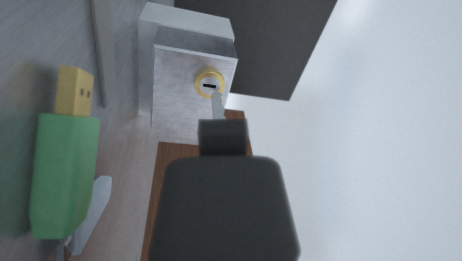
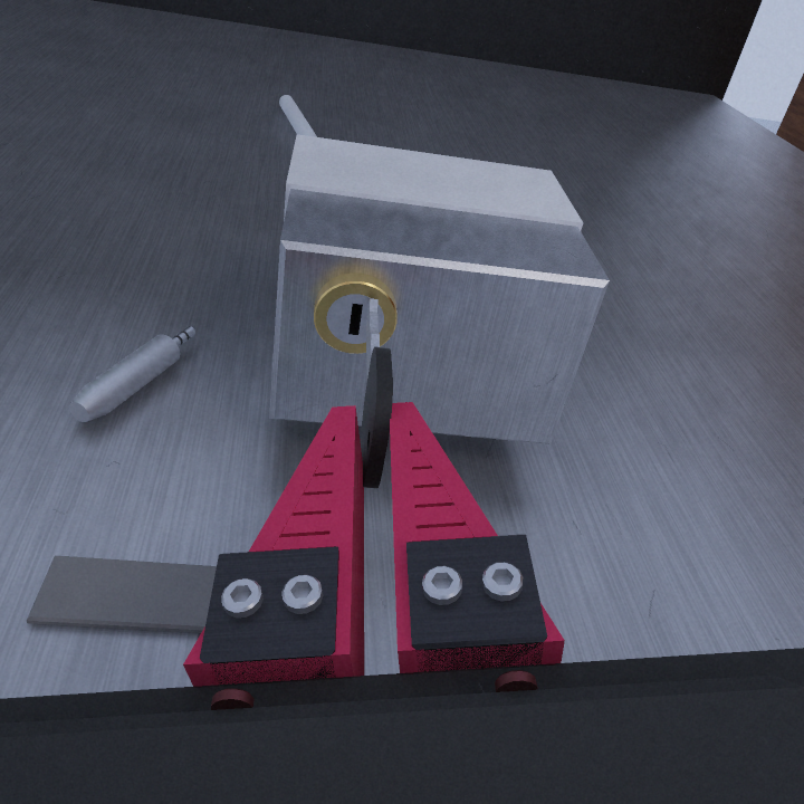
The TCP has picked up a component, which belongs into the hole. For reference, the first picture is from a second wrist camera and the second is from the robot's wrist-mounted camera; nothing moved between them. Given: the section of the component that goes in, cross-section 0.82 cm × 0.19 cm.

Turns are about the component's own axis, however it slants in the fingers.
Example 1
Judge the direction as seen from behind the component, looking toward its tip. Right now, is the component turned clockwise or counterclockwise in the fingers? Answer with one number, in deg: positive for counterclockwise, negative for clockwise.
-12
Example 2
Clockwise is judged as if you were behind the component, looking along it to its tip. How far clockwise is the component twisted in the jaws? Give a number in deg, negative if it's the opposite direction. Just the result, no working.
+12
